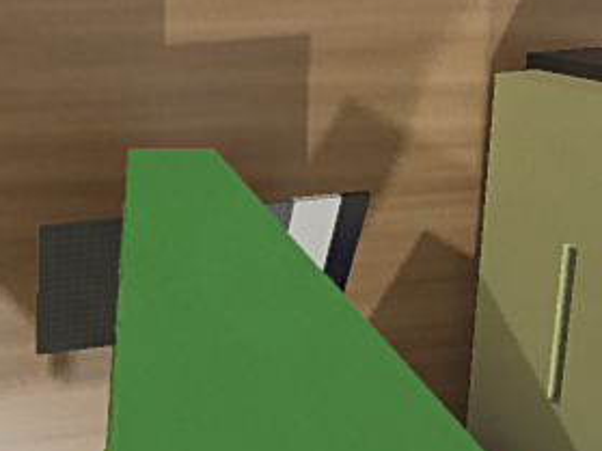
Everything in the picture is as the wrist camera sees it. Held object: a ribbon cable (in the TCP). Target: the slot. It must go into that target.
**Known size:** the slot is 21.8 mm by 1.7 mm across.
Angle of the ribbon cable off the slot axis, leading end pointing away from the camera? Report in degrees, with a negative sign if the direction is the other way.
0.0
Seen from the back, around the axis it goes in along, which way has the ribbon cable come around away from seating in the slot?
Clockwise
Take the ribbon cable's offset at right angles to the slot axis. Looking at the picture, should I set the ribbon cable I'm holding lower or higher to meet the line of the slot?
lower
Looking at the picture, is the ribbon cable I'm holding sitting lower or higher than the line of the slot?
higher
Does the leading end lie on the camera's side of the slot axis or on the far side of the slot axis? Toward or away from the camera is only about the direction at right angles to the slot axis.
Far side
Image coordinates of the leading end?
(351, 257)
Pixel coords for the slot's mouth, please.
(561, 326)
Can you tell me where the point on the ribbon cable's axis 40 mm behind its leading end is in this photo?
(49, 292)
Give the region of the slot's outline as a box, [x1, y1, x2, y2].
[548, 245, 575, 404]
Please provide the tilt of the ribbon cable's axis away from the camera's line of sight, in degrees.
62.4°
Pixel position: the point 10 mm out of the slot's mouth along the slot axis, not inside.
(491, 335)
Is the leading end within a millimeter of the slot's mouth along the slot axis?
No
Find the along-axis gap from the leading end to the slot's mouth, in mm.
26 mm
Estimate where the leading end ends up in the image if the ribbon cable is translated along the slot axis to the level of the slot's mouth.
(534, 236)
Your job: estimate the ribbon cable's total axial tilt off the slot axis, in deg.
0.0°
